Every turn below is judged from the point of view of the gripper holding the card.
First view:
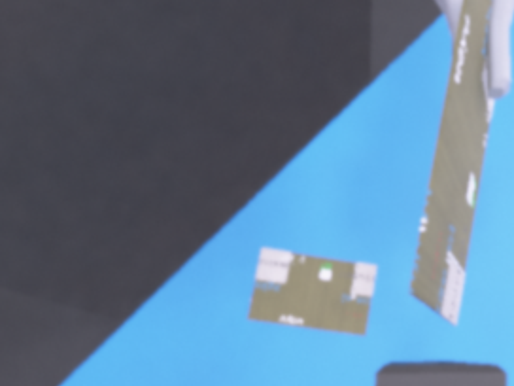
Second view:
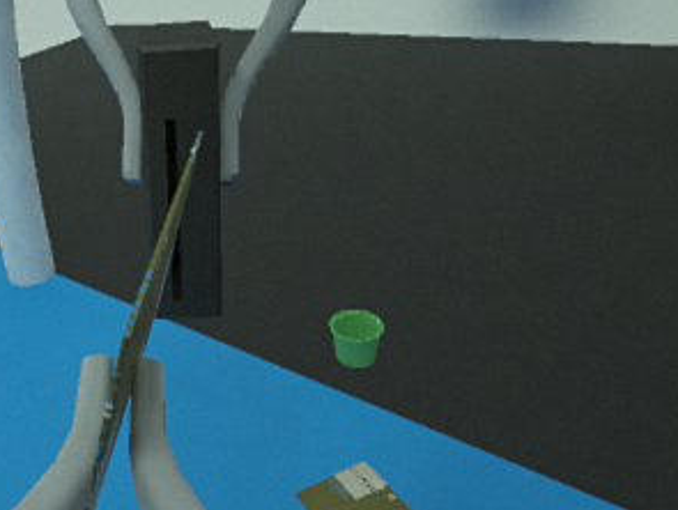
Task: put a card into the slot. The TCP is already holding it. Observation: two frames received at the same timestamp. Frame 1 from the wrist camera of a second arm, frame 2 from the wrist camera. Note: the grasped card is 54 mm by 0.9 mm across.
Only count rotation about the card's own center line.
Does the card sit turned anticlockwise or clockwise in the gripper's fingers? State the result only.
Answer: Clockwise
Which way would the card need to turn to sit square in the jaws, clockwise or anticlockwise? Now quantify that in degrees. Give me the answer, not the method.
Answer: 7.9° anticlockwise
